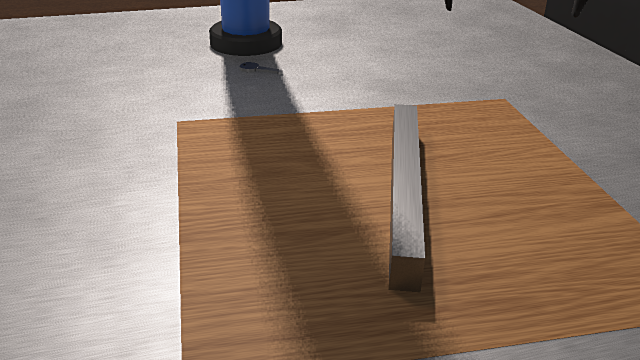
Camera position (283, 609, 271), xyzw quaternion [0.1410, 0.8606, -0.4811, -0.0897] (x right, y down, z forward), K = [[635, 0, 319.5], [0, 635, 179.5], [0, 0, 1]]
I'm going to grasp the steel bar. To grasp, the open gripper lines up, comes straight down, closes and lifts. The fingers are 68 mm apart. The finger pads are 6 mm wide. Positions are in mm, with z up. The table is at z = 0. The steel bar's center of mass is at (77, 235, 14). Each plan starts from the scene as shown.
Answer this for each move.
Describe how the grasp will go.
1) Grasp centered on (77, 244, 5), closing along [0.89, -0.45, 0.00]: It's held firmly, and lifts cleanly.
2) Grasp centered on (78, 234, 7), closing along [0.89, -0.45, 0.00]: It's held firmly, and lifts cleanly.
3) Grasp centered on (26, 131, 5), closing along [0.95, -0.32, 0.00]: It slips out as the fingers close.
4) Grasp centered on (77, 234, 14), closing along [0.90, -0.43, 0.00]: It's held firmly, and lifts cleanly.
